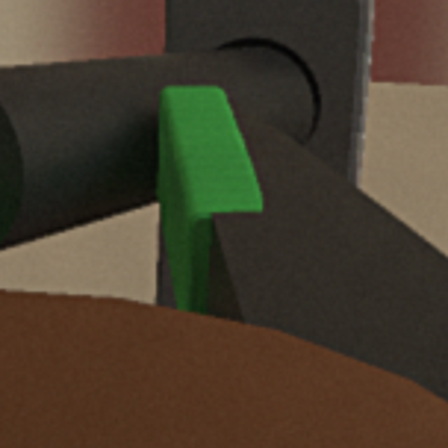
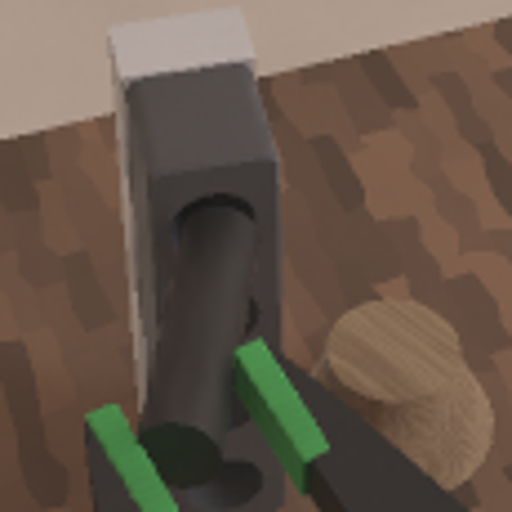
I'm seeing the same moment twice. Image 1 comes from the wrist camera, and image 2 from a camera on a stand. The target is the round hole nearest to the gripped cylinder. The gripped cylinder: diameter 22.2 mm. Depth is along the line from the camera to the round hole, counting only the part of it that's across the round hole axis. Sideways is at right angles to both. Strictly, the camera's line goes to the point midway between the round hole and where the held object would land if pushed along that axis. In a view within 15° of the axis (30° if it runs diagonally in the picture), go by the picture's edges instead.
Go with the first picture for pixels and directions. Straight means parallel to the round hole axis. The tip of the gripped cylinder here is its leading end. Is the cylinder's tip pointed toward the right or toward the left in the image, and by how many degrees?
Toward the right, 19°
